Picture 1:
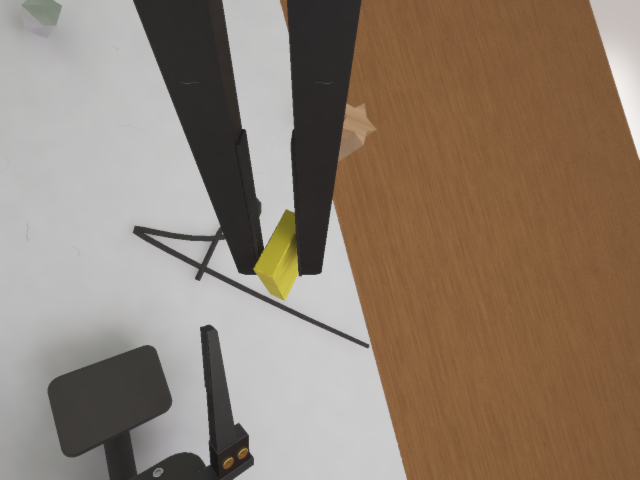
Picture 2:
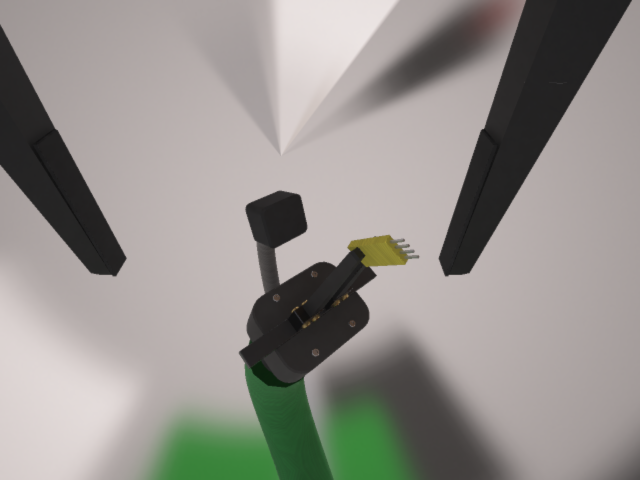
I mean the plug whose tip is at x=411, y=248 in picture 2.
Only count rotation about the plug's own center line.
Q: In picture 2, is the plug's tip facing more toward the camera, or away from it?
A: toward
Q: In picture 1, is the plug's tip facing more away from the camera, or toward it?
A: away
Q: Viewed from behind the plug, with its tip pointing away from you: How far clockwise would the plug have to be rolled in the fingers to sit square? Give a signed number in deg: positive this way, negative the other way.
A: -24
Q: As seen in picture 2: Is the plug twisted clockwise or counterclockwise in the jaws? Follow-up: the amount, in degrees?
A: 24° counterclockwise
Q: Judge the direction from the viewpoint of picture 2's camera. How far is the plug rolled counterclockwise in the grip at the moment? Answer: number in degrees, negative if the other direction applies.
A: 24
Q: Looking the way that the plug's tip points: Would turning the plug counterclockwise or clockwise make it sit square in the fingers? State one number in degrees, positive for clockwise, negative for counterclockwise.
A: -24
